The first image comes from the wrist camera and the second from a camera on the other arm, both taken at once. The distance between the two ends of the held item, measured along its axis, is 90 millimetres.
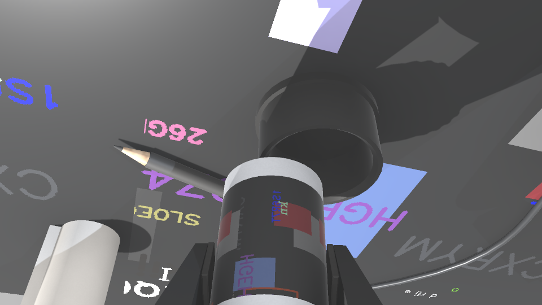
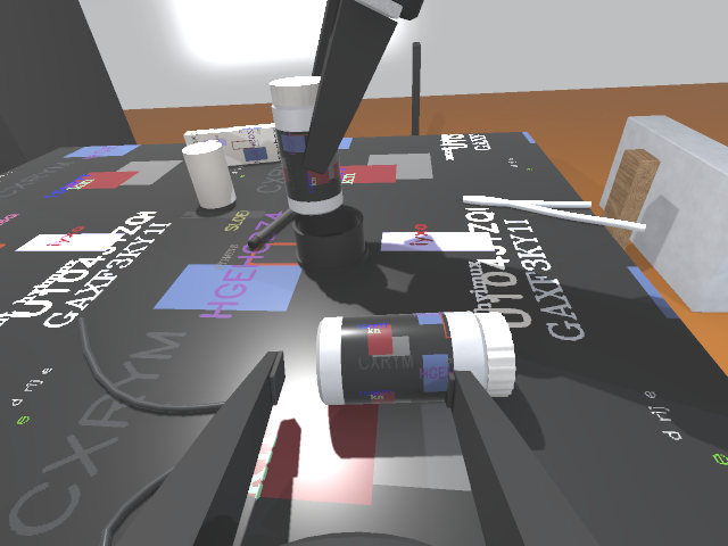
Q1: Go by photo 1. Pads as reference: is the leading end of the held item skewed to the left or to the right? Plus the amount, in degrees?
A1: Right, 1°

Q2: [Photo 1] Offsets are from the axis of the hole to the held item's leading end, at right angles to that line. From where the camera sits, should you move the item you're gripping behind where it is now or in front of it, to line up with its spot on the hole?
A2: In front

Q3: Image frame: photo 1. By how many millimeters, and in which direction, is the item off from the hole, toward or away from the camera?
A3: 5.6 mm away from the camera

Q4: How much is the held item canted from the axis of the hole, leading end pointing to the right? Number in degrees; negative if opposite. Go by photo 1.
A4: 1

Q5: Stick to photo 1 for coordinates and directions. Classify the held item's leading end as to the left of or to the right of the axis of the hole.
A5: Left

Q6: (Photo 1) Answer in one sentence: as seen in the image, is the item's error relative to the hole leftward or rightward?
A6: Its error is leftward.

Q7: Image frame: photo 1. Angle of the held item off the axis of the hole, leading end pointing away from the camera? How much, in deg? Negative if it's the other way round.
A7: 1

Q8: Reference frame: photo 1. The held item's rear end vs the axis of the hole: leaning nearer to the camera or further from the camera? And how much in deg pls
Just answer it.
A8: Nearer, 1°
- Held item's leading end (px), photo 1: (273, 186)
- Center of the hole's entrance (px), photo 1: (319, 168)
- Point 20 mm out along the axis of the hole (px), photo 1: (322, 205)
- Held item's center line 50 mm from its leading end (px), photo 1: (269, 289)
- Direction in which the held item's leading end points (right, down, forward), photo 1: [0.03, -0.74, 0.67]
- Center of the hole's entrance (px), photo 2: (328, 220)
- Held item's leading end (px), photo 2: (316, 204)
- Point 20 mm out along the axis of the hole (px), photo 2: (324, 196)
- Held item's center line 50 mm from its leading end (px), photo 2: (308, 141)
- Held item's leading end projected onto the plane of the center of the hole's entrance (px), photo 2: (317, 209)
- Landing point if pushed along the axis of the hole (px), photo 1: (273, 178)
